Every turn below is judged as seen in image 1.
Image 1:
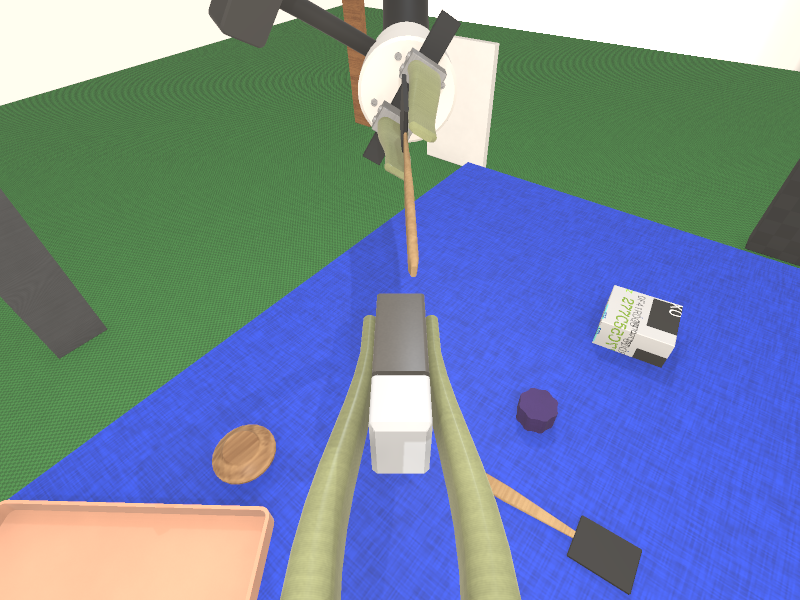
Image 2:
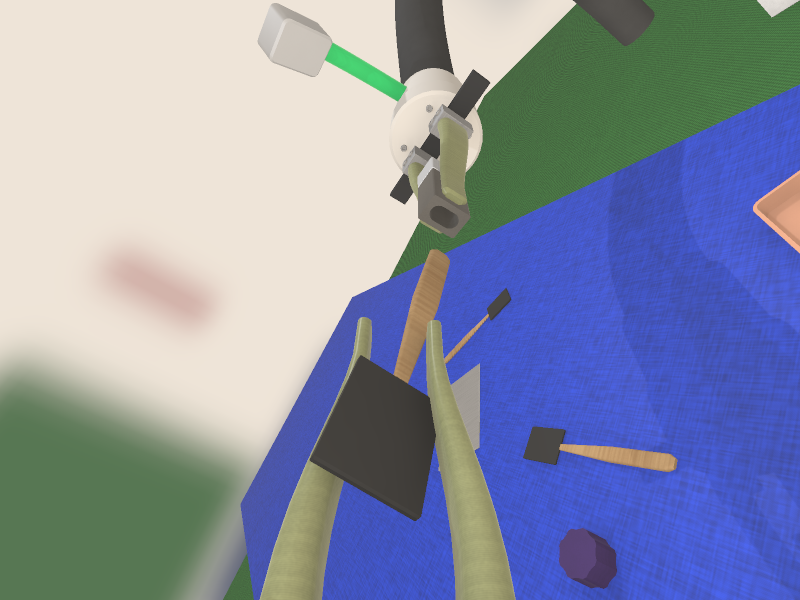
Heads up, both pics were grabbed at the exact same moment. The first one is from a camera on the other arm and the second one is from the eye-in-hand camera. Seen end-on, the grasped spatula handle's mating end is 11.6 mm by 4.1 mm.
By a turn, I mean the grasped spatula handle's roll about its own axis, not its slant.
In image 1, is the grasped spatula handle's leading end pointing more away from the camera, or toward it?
toward

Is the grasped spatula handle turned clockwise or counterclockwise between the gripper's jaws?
counterclockwise

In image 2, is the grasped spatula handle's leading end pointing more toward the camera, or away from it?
away

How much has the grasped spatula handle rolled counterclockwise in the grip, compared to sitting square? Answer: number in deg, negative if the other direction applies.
29
